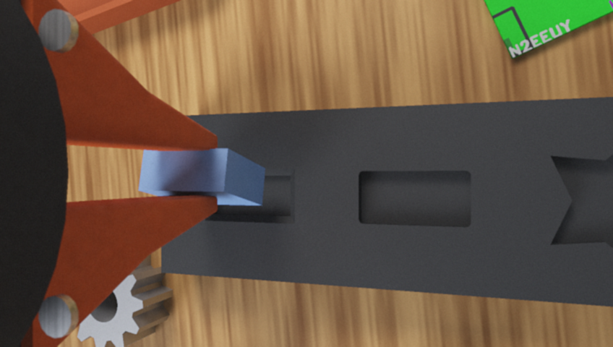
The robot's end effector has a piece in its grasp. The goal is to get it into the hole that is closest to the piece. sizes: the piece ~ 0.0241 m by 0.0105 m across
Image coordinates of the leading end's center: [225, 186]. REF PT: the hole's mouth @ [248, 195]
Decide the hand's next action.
Tilt the piece's back end 12° toward the bottom of the picture, pivoting on its leading end. Shift the piece 3.1 mm toward the bottom of the picture and 3.3 mm toward the viewer. Then push it straight in.
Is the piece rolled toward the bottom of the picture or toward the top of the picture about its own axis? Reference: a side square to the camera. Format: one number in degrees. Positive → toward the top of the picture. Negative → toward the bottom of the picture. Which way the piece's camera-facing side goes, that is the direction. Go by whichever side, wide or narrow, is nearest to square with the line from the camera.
18
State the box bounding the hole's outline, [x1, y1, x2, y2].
[210, 175, 288, 216]
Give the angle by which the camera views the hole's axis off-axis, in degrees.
26°
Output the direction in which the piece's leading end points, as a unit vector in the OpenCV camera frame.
[0.33, 0.20, 0.92]
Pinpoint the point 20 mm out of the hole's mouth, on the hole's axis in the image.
[215, 198]
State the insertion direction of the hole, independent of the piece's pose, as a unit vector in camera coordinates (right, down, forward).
[0.33, 0.00, 0.94]
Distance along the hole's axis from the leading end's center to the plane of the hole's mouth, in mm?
8.0 mm
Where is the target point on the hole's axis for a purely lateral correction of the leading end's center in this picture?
[236, 196]
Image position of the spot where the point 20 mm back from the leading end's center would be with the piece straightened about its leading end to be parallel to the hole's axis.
[186, 188]
